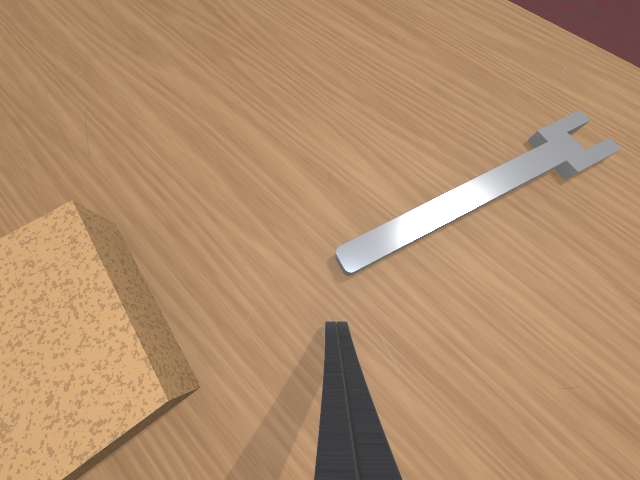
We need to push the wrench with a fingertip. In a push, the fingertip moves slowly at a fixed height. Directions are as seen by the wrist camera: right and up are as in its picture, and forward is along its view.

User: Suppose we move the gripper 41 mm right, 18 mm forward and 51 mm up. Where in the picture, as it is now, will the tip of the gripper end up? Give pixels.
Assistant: [410, 221]

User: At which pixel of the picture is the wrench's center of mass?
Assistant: [489, 187]

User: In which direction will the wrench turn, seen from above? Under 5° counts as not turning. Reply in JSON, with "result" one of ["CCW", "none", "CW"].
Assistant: {"result": "CW"}
